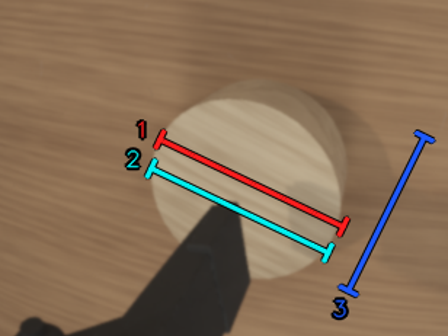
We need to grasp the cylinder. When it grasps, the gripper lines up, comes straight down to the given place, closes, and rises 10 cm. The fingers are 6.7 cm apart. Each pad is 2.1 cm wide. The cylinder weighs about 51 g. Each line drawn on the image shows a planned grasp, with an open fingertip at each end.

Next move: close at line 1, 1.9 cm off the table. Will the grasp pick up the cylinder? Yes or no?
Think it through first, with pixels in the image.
Open fingertips: (159, 139) and (343, 226)
Way in: clear.
The fingers overlap it by 1.0 cm from their tips.
Width at the pads: 6.0 cm
Once gripped, the pads press on it head-on.
Weight: about 51 g
Center of mass: (252, 178), 0.0 cm horizontally from the middle of where it's gripped
The pads can hold that.
Answer: Yes
